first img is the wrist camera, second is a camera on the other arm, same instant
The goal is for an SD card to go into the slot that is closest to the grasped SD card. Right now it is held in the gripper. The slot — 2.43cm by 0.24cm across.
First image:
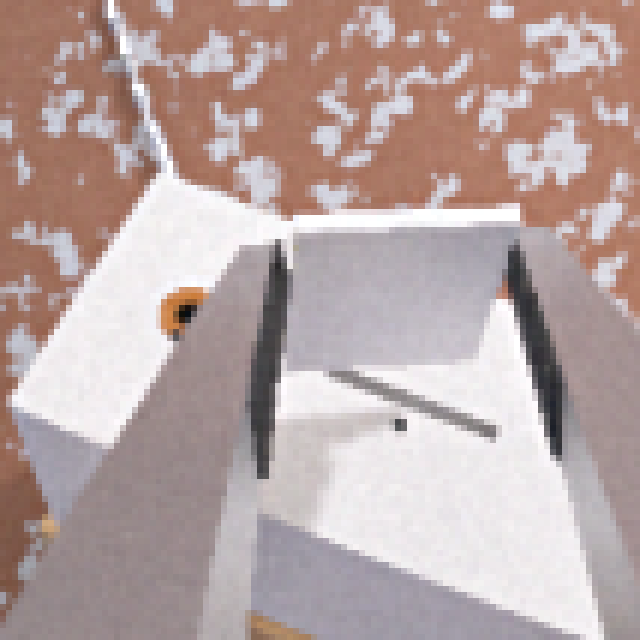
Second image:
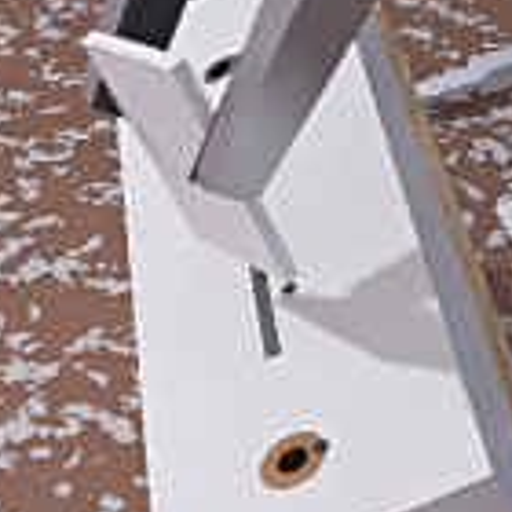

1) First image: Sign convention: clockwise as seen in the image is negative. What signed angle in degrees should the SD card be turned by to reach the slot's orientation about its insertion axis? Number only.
-30
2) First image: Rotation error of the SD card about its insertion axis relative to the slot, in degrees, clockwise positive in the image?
-30
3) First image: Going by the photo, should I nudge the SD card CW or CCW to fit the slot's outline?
Nudge it 30° CW.
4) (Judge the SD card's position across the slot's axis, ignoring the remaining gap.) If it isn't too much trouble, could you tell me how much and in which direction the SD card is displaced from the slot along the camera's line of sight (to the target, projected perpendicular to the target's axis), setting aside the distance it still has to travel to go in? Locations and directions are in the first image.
1.1 mm toward the camera
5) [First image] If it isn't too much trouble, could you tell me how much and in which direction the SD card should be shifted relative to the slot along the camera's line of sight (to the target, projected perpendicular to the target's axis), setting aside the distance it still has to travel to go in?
1.1 mm away from the camera
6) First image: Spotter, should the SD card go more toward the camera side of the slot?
No
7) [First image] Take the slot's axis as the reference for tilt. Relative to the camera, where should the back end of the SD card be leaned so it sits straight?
Away from the camera
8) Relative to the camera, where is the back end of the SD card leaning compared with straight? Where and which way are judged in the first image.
Toward the camera
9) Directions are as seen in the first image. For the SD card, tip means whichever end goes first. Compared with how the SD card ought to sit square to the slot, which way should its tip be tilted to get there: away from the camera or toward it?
Toward it
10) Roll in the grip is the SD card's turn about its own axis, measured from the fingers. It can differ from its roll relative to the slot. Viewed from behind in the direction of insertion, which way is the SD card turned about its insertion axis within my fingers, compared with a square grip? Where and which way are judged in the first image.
Anticlockwise
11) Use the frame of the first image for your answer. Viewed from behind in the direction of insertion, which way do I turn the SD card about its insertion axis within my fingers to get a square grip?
Clockwise
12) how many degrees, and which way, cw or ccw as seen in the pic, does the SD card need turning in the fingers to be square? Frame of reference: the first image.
4° cw
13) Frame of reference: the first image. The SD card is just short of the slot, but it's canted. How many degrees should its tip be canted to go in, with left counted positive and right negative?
-4°
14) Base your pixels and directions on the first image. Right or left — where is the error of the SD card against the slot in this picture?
Left
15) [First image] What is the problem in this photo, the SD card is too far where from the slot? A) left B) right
A
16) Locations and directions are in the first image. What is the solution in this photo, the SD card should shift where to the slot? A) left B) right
B
